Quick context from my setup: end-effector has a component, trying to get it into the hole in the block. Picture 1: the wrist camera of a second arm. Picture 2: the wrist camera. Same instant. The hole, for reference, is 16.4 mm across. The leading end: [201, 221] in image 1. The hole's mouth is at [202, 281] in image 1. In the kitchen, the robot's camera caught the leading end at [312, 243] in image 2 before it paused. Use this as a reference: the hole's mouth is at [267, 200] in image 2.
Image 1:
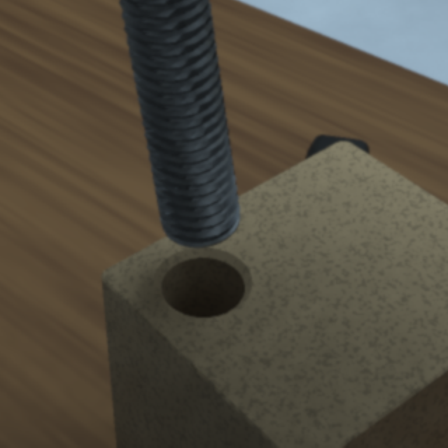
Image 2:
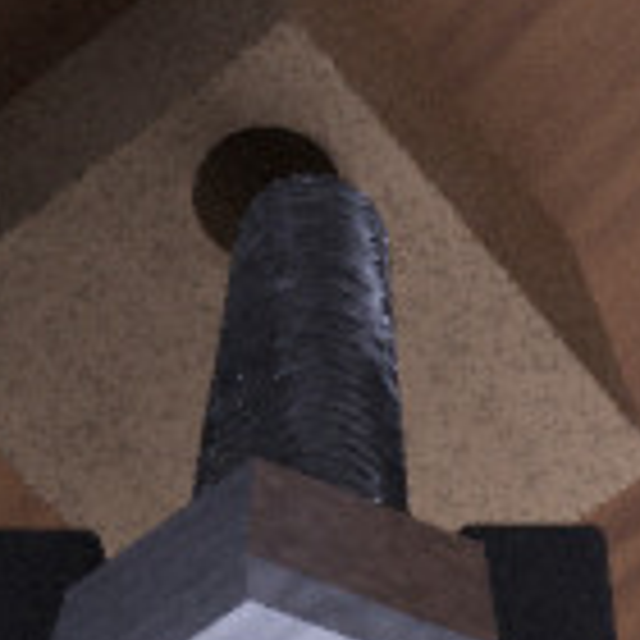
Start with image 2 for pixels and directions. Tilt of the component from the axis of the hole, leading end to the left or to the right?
right
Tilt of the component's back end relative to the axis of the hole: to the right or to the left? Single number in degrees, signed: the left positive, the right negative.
2
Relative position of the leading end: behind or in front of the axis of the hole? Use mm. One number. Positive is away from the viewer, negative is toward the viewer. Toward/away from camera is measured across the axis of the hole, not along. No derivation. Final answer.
0
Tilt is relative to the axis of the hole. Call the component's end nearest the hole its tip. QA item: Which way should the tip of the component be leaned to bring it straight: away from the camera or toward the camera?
The tip should be leaned 6° toward the camera.
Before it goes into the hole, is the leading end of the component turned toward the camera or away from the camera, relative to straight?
away
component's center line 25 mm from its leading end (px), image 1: [184, 120]
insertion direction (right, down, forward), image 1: [0.07, 0.89, 0.46]
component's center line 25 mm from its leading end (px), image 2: [307, 334]
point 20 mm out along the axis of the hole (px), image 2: [267, 280]
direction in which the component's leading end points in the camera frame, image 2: [0.05, -0.25, 0.97]
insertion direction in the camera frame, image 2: [0.00, -0.34, 0.94]
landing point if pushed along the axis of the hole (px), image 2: [309, 201]
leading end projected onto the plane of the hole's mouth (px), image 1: [202, 264]
